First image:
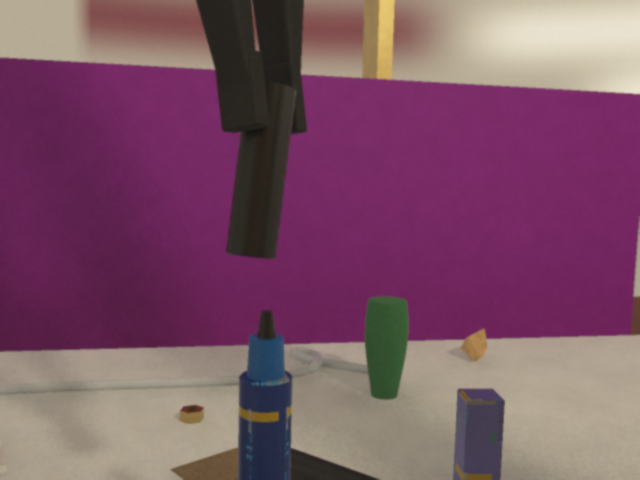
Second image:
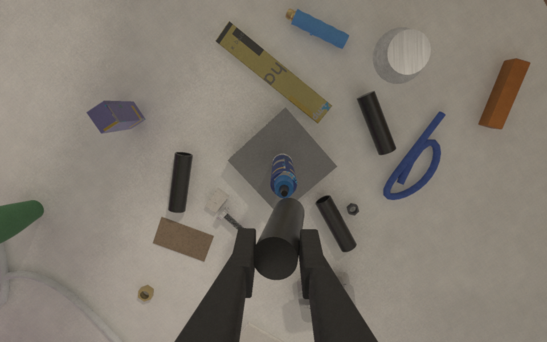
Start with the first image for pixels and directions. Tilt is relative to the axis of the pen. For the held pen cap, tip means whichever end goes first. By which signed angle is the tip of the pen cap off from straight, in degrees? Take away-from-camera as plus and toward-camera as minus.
-5°
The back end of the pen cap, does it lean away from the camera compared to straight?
Yes
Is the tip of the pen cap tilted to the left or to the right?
The tip is tilted to the left.
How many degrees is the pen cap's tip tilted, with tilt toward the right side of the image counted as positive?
-6°
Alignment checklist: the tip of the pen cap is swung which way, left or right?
left
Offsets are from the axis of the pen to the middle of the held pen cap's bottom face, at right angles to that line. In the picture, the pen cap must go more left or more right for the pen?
More right
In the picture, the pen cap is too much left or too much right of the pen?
Too much left
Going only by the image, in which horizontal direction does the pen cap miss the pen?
Leftward
